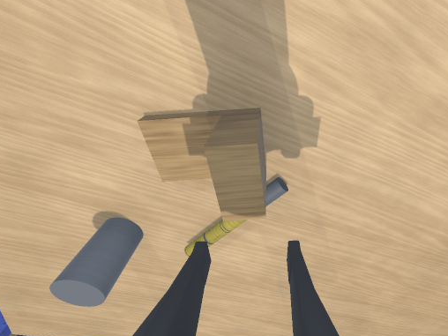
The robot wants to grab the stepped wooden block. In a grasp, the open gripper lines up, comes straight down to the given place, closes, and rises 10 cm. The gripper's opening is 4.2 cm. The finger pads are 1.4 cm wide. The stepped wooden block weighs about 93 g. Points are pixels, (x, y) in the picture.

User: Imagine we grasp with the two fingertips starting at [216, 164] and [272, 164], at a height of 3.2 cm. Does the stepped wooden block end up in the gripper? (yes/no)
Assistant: yes
